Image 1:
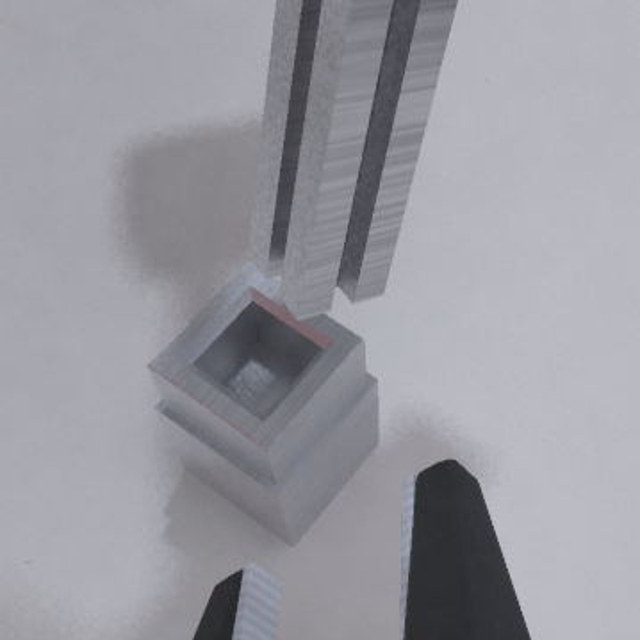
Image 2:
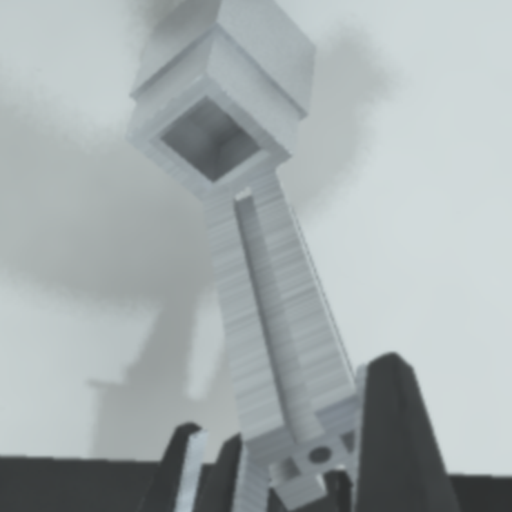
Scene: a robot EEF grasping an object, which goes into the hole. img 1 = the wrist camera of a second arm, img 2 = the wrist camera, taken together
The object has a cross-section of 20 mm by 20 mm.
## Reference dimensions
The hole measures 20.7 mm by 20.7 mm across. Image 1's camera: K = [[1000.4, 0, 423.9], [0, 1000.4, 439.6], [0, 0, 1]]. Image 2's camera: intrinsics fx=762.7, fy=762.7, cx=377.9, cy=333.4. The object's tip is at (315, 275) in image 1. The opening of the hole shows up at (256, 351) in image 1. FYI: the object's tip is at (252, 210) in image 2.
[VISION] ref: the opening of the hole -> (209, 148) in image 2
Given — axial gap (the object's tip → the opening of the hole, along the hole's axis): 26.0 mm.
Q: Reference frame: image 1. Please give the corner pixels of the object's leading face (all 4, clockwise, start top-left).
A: (247, 255), (332, 234), (383, 295), (297, 320)

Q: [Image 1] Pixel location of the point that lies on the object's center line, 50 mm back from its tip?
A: (357, 44)

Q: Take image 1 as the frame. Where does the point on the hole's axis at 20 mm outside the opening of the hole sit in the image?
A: (245, 305)

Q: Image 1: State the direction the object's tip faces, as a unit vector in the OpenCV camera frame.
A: [-0.22, 0.63, 0.74]

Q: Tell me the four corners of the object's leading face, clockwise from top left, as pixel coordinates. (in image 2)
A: (201, 194), (272, 163), (301, 225), (234, 254)

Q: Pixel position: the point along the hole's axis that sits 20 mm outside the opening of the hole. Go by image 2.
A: (199, 193)

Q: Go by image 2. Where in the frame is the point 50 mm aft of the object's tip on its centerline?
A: (282, 317)

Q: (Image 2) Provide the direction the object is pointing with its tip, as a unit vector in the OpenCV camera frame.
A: [-0.25, -0.58, 0.77]

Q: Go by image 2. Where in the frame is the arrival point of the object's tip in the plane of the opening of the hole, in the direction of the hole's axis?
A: (262, 149)

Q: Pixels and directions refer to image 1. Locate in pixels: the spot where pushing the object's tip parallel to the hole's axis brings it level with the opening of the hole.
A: (323, 339)

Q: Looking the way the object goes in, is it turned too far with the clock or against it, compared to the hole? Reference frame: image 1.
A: With it

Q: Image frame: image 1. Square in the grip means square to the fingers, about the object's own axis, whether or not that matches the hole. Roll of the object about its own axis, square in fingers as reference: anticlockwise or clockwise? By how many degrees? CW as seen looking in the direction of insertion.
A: clockwise, 21°

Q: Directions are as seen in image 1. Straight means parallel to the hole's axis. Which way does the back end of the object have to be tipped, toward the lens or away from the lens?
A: Toward the lens

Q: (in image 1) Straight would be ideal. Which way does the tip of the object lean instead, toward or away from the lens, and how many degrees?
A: Toward the lens, 14°

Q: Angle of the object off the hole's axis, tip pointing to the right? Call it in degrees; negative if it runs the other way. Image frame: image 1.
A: -14

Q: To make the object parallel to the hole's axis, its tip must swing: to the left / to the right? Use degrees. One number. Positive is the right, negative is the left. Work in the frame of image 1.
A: 14
